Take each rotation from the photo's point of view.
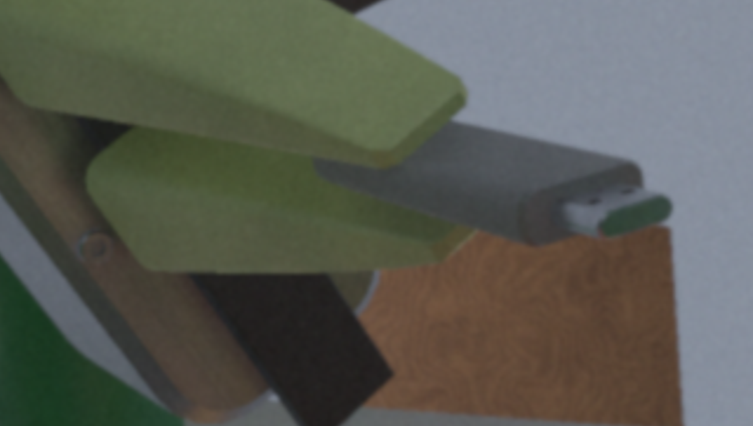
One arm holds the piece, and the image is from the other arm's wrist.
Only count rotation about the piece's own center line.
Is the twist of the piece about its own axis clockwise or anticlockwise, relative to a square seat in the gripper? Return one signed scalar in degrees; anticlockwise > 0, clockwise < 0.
-25
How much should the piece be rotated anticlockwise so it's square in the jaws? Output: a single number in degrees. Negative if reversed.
25
